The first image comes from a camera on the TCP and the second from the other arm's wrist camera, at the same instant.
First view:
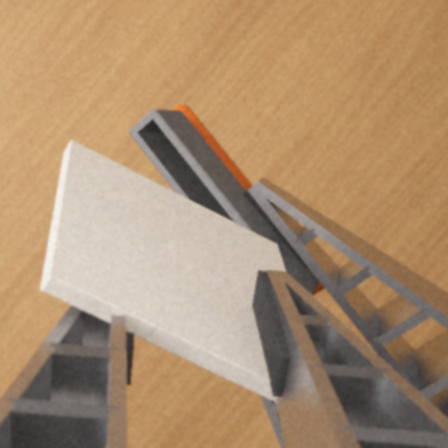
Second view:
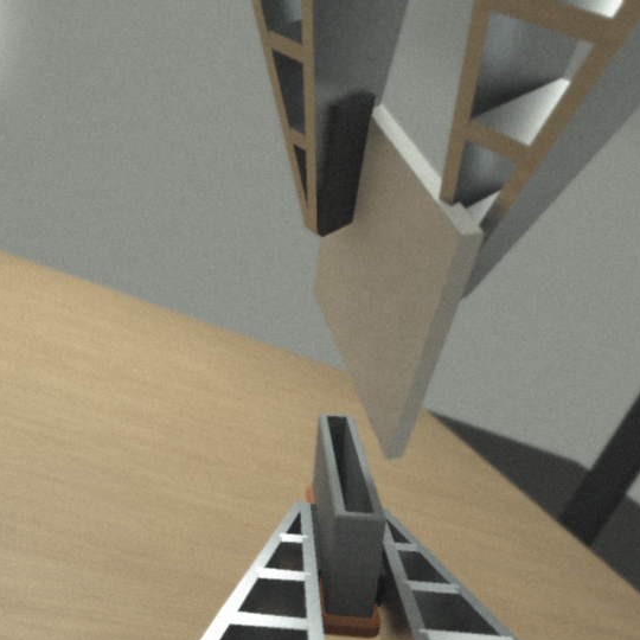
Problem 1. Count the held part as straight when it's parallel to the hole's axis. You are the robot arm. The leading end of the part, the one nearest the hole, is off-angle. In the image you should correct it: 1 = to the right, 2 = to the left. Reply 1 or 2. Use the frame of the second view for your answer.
1

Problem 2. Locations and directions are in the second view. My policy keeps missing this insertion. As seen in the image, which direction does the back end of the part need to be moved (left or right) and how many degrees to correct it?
Left, 4 degrees

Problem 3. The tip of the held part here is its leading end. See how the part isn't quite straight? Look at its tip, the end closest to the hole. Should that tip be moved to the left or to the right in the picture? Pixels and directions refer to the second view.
Right

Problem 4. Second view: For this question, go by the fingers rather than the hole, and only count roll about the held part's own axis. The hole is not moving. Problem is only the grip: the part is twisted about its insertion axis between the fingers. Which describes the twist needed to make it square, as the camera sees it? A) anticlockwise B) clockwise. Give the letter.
A

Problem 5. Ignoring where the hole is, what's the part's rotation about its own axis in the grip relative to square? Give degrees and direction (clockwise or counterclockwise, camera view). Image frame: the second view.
26° clockwise

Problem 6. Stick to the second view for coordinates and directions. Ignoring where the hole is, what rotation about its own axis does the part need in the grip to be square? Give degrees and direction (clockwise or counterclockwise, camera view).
26° counterclockwise

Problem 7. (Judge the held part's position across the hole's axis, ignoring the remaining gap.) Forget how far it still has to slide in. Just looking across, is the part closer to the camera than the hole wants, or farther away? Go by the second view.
farther away

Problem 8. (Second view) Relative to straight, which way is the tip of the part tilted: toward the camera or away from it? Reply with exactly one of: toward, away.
away

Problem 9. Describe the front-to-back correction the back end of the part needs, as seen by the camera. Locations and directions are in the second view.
Leaning away from the camera

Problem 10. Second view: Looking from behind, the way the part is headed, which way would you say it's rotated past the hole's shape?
Counterclockwise.

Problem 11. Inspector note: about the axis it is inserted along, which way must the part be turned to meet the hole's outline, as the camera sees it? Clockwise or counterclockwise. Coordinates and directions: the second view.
clockwise

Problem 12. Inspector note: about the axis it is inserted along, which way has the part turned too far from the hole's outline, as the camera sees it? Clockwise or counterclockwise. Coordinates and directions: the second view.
counterclockwise

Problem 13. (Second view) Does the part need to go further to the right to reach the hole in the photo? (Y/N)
Y

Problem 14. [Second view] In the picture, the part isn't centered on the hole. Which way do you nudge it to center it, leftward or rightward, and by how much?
Rightward, 0.6 mm
